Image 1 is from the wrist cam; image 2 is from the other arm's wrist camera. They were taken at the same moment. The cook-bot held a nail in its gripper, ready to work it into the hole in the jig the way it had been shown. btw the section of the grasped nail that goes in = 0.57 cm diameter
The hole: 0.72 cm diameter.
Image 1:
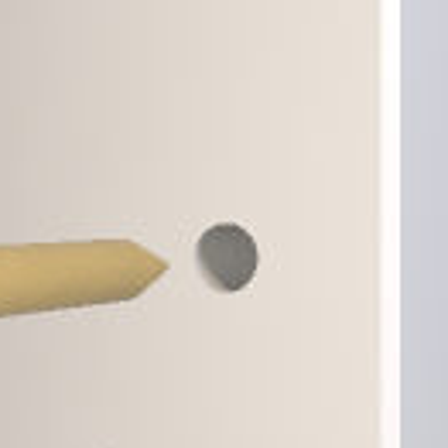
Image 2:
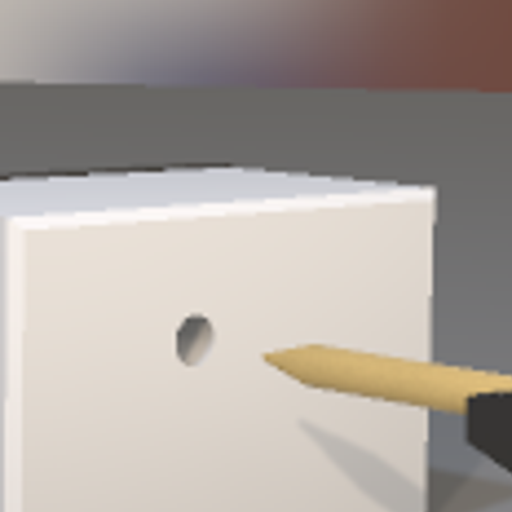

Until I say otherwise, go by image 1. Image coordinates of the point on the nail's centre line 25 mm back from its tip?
x=23, y=279
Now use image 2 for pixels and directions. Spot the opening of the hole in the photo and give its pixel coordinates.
x=194, y=341
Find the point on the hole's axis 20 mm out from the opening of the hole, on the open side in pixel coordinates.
x=299, y=359
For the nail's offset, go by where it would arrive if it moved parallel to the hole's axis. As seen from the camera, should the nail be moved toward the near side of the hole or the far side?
near
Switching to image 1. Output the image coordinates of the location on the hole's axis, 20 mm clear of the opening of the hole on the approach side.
x=134, y=252
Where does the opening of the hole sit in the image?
x=225, y=258
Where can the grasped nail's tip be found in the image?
x=165, y=265
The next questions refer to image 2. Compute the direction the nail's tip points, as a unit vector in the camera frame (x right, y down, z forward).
[-0.72, -0.11, 0.68]
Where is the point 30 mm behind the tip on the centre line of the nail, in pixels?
x=442, y=388
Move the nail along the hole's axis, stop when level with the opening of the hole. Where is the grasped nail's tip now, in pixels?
x=200, y=345
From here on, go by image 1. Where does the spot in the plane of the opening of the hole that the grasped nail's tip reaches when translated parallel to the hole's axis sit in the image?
x=219, y=268
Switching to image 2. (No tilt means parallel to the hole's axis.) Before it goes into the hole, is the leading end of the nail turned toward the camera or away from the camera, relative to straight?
toward
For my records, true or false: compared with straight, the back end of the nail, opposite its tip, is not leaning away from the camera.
False
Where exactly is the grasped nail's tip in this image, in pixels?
x=263, y=357
